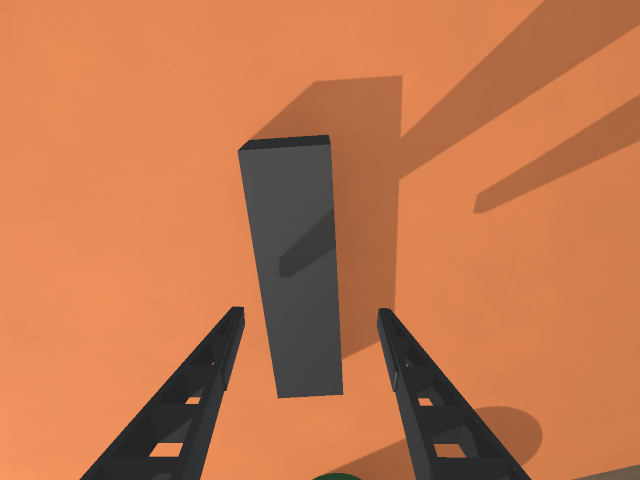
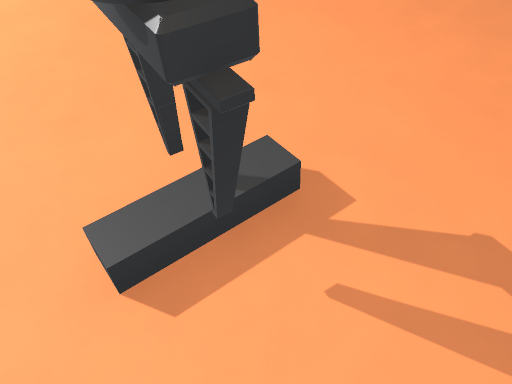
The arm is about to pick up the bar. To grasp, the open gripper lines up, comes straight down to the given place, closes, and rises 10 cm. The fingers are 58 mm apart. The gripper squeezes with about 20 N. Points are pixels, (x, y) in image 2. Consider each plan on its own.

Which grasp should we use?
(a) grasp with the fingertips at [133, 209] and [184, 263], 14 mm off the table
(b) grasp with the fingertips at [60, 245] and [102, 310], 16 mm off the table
(a)

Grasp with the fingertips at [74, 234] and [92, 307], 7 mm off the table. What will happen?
The fingers miss it, and close on air.

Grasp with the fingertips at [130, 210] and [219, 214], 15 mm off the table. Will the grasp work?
No.

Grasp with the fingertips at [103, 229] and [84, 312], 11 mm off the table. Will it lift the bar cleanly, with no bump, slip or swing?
No.

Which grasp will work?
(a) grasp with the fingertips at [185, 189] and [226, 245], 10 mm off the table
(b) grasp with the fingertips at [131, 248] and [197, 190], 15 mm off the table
(a)
